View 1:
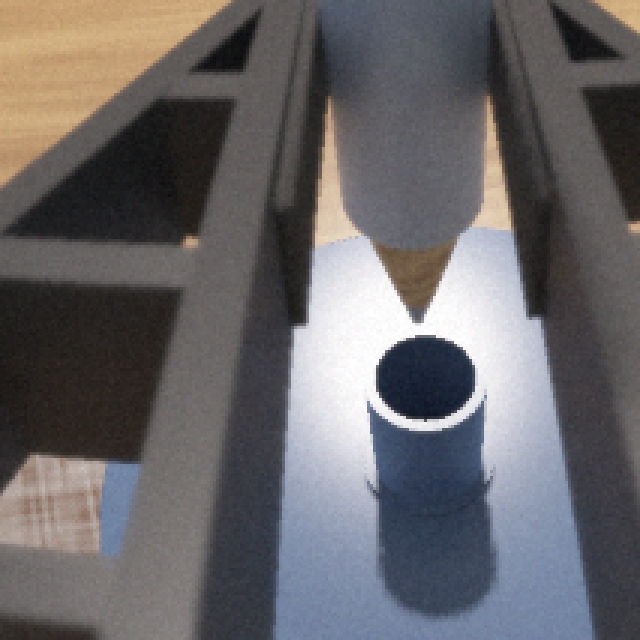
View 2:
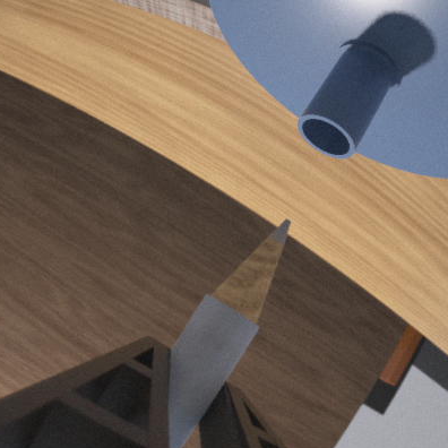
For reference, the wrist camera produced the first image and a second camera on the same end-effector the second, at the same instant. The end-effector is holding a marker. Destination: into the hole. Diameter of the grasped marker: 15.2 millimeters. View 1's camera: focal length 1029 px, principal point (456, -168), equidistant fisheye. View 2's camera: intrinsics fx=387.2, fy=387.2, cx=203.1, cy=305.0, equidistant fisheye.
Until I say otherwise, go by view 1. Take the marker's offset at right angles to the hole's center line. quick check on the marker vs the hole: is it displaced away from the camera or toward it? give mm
toward the camera, 9 mm

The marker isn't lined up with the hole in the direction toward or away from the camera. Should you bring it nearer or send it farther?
Farther

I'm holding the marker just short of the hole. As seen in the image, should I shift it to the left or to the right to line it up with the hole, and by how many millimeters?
To the right, 1 mm
